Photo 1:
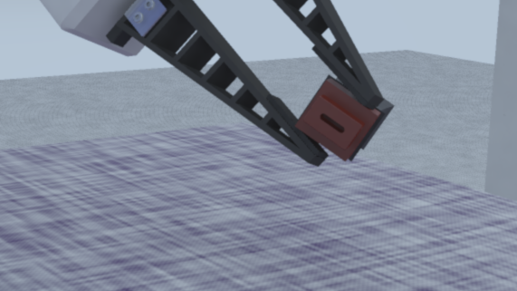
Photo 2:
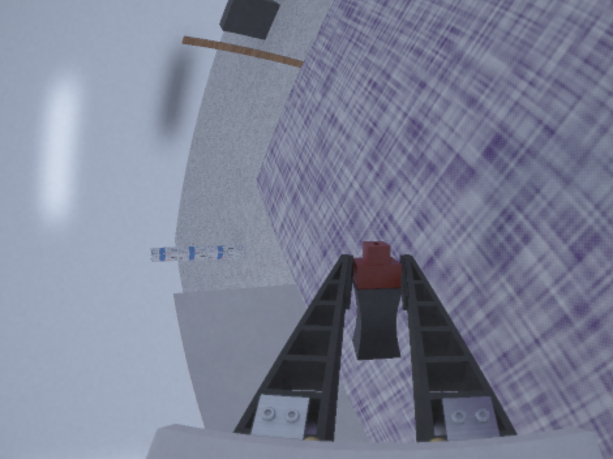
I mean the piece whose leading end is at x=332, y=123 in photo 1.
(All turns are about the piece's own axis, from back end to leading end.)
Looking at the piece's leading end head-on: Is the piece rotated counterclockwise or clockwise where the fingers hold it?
counterclockwise

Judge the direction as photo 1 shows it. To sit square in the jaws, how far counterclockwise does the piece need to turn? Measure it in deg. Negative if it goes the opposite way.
-9.2

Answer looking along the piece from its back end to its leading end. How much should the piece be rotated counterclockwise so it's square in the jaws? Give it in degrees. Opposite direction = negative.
9.2
